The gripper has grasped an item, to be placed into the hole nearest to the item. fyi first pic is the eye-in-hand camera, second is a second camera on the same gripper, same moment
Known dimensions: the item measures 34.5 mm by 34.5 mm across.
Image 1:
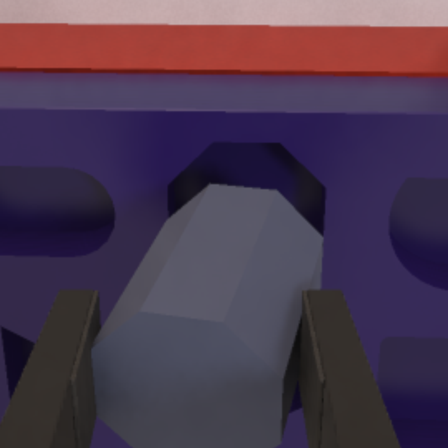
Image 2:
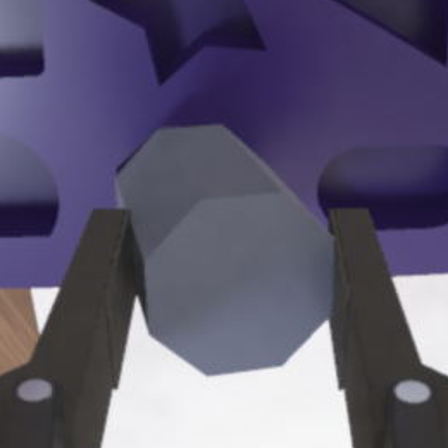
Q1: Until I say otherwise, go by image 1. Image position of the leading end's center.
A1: (243, 257)
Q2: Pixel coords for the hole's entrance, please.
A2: (245, 216)
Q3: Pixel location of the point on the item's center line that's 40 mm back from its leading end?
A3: (195, 369)
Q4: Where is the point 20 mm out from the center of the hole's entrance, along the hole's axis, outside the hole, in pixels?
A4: (243, 255)
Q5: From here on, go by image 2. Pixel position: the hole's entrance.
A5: (192, 194)
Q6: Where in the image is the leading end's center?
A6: (192, 200)
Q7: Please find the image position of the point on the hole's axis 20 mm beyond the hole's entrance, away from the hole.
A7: (192, 232)
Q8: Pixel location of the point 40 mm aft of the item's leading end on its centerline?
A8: (233, 270)
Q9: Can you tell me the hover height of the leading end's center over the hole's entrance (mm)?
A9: 12.4 mm
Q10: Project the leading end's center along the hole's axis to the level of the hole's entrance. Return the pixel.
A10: (192, 179)
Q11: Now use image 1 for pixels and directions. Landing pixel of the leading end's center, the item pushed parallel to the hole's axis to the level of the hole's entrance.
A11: (245, 233)
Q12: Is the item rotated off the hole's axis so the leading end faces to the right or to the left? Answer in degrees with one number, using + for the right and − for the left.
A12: 10.2
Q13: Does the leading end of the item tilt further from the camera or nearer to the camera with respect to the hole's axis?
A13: Nearer
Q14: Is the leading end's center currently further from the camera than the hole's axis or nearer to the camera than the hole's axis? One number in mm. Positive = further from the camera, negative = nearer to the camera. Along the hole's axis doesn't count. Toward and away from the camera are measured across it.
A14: 4.2
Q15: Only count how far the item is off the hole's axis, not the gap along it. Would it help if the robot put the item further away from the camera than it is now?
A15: No
